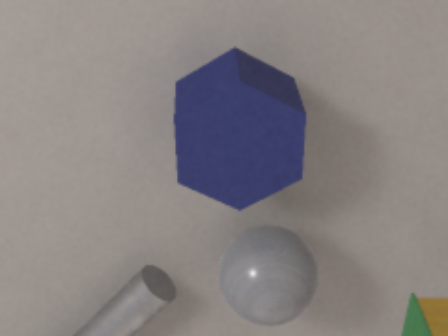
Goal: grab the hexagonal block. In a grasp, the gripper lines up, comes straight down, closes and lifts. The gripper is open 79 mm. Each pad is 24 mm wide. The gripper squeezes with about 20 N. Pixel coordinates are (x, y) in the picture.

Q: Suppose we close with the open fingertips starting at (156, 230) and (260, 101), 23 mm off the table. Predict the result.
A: A finger hits the hexagonal block on the way in.
